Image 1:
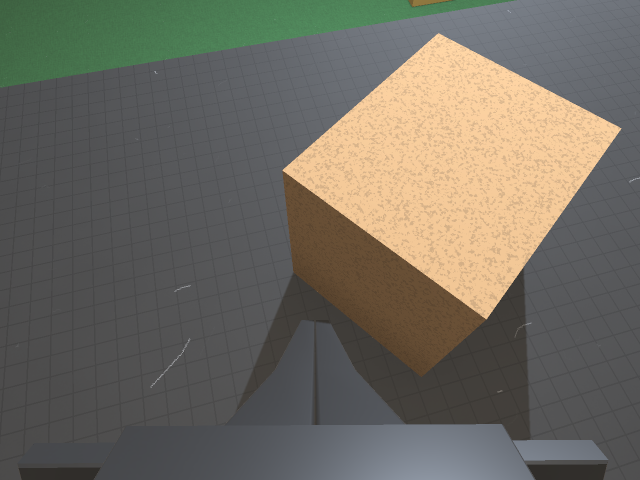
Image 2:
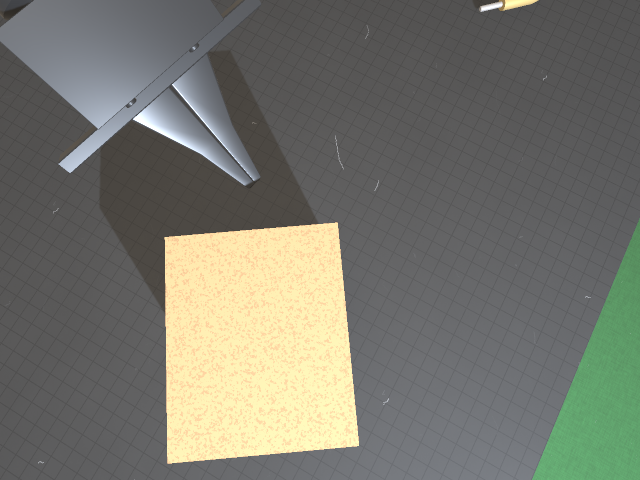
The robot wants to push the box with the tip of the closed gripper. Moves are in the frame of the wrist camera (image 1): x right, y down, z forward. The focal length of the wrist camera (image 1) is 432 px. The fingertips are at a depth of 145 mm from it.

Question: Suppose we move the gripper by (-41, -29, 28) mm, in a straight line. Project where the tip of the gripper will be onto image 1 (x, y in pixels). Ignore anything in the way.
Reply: (213, 241)

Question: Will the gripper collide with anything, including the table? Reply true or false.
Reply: false

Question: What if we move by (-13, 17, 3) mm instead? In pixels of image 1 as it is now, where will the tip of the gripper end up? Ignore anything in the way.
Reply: (277, 374)
